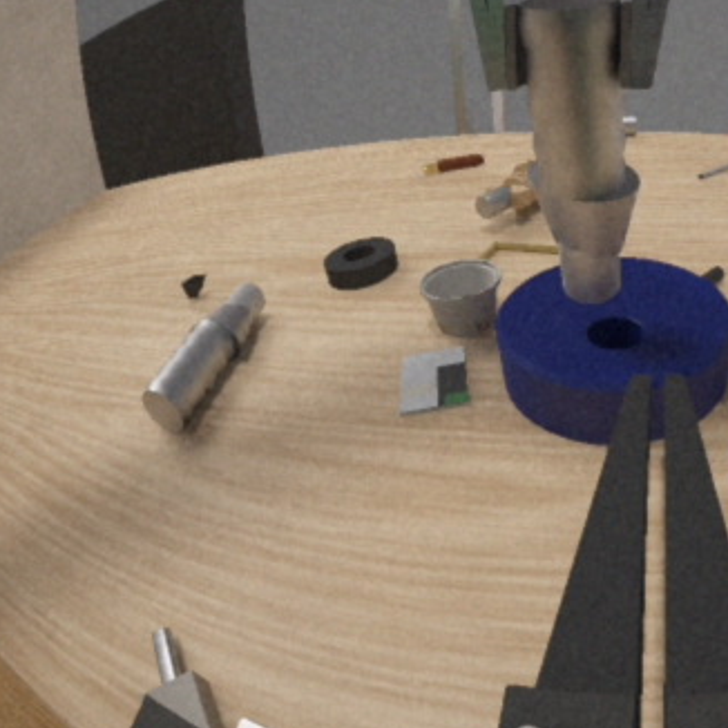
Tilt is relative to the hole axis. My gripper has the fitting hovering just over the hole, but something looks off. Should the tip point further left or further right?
Further left.

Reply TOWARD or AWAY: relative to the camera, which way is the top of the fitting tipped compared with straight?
TOWARD

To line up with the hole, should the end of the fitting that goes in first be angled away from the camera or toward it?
toward

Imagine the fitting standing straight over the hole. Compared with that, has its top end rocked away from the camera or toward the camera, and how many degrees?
Toward the camera, 14.4 degrees.

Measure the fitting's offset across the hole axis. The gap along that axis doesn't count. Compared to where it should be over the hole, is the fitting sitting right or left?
left

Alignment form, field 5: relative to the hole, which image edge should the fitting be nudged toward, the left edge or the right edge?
Right edge

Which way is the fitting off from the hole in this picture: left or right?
left
